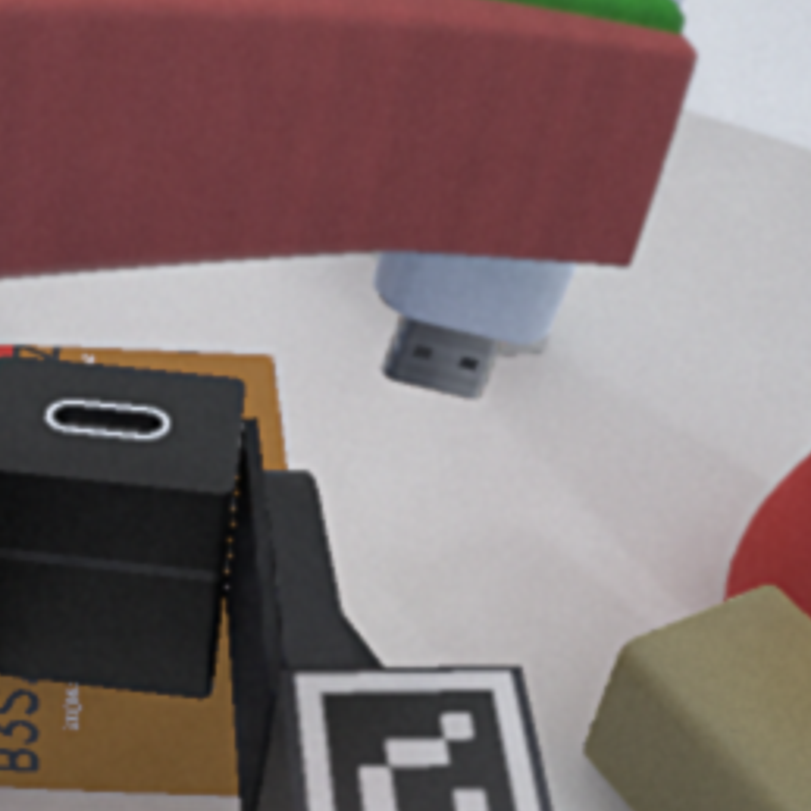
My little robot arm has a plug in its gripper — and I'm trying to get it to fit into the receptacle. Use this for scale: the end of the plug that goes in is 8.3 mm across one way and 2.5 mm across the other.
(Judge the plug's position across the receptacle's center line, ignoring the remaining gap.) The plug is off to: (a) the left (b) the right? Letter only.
b
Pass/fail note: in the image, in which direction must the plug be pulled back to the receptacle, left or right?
Left
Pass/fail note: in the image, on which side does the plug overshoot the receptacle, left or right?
Right
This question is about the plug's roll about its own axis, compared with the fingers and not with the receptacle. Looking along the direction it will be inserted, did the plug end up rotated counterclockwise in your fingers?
No
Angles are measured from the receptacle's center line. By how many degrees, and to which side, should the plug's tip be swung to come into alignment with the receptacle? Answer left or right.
9.2 degrees, right
